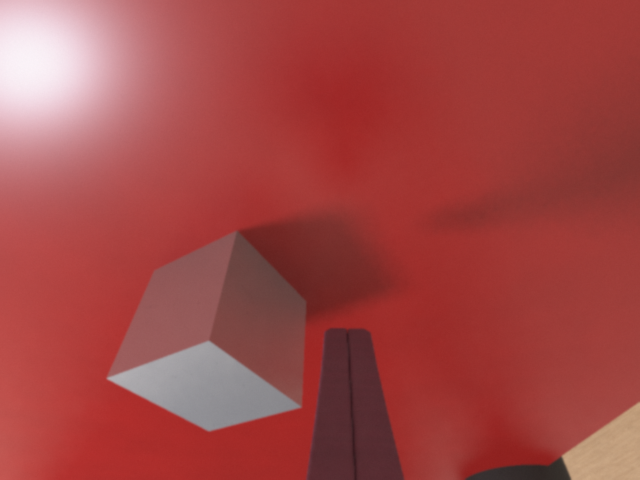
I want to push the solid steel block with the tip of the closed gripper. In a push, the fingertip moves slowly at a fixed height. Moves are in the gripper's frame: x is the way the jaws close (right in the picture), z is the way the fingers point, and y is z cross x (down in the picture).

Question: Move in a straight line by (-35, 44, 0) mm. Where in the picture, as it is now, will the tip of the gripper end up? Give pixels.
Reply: (246, 397)

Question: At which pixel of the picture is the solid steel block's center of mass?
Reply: (222, 333)

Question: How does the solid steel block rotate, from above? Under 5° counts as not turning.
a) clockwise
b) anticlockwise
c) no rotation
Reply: a
